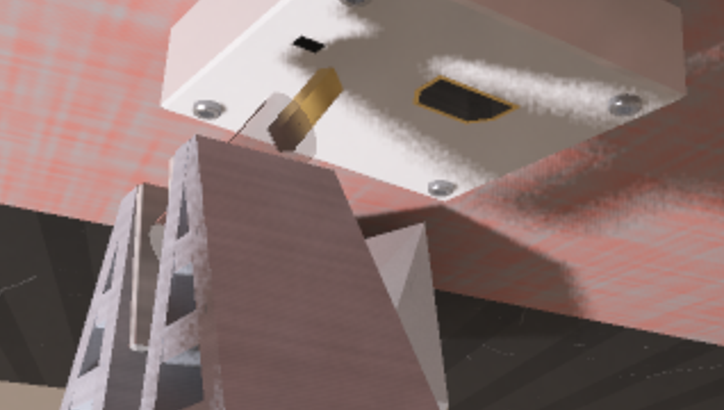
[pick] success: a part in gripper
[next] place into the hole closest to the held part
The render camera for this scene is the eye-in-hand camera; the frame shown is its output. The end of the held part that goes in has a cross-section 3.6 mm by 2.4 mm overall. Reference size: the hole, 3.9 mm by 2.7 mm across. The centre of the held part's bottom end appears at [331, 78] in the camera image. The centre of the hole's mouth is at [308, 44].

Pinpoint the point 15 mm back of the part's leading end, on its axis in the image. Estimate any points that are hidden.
[276, 143]
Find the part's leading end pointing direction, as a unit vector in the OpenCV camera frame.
[0.51, -0.62, 0.60]
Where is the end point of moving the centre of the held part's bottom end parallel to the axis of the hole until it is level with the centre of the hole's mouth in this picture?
[333, 57]
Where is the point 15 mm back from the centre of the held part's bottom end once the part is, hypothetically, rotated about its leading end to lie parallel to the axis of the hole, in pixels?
[323, 182]
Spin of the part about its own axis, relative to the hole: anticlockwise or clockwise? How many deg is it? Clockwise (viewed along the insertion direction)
Unclear from this view: somewhere between 52° clockwise and 14° clockwise. A closer look or another angle would help.
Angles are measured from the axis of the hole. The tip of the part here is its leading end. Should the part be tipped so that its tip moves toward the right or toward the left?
Its tip should move toward the left.
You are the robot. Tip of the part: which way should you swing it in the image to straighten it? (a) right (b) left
b
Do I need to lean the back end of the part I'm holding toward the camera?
No.
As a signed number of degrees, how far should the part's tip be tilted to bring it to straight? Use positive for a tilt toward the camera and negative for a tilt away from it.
+23°
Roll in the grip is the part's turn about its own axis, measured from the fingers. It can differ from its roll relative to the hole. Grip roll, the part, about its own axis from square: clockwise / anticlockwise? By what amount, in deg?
Can't tell exactly from this view: probably between 44° clockwise and 6° clockwise. A closer look or another angle would help.
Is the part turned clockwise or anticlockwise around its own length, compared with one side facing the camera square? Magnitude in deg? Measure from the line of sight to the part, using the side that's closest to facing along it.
Hard to tell from this view: probably between 61° clockwise and 24° clockwise. I'd look again from closer, or from another side.
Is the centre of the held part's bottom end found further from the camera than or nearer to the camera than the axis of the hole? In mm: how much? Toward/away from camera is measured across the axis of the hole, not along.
Further, 3 mm
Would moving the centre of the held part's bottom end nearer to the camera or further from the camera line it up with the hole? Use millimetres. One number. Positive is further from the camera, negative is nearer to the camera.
-3
